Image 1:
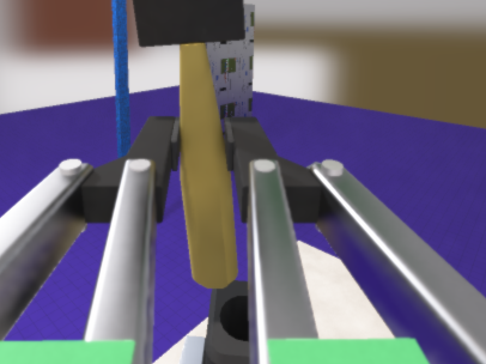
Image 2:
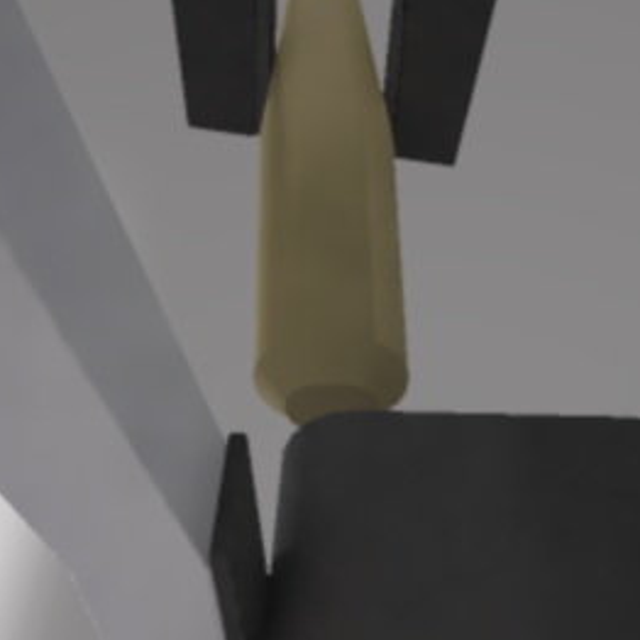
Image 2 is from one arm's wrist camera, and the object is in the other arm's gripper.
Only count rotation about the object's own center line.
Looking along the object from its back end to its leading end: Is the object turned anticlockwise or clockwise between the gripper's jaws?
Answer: clockwise
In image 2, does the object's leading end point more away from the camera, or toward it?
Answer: toward
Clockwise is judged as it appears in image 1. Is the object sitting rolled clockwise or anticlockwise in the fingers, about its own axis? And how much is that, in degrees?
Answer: 4 degrees clockwise
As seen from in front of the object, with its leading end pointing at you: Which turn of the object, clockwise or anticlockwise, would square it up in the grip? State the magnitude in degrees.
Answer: 4 degrees clockwise
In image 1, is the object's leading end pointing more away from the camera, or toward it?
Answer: away
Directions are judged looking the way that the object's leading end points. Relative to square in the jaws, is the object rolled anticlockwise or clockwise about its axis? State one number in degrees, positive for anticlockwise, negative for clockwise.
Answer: -4
